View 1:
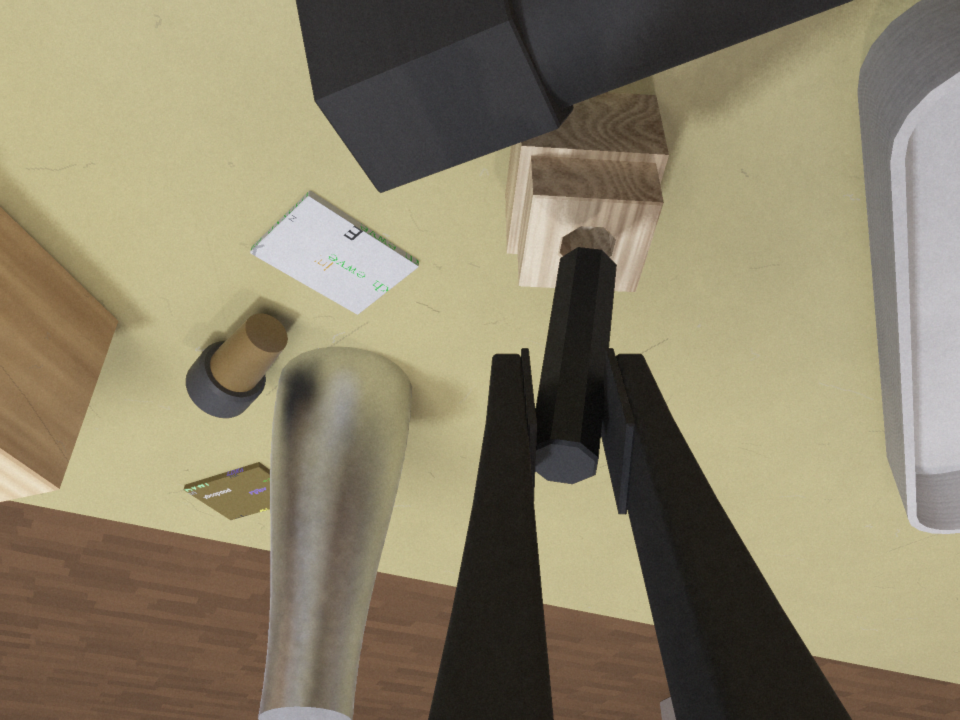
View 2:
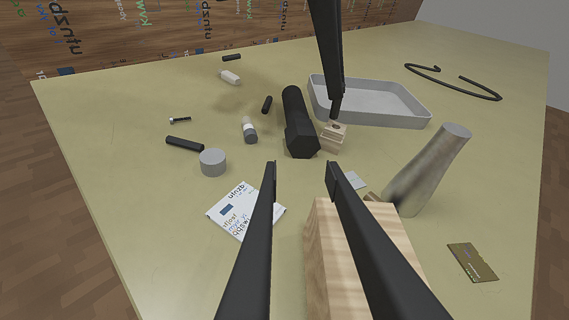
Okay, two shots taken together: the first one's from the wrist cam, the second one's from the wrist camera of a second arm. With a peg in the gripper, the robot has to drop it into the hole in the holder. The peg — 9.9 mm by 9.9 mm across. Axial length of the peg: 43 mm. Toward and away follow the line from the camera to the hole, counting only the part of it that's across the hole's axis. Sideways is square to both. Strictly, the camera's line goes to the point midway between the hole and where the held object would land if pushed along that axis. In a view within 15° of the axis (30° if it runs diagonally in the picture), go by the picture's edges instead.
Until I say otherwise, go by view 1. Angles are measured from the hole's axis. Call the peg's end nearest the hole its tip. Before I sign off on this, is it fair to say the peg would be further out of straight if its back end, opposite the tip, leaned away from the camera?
No
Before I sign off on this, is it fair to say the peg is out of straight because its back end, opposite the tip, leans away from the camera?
No
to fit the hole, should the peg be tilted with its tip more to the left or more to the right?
left
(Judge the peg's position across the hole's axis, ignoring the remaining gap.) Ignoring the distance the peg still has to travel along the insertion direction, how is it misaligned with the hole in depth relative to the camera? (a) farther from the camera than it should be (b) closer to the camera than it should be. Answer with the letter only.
b
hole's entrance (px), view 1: (587, 247)
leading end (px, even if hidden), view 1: (587, 268)
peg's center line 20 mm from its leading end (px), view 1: (576, 349)
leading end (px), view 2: (333, 117)
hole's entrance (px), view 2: (336, 126)
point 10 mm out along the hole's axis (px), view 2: (338, 119)
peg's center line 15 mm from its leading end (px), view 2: (335, 106)
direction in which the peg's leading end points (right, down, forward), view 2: [0.02, 0.64, 0.77]
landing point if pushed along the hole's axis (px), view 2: (330, 125)
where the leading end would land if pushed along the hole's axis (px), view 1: (582, 222)
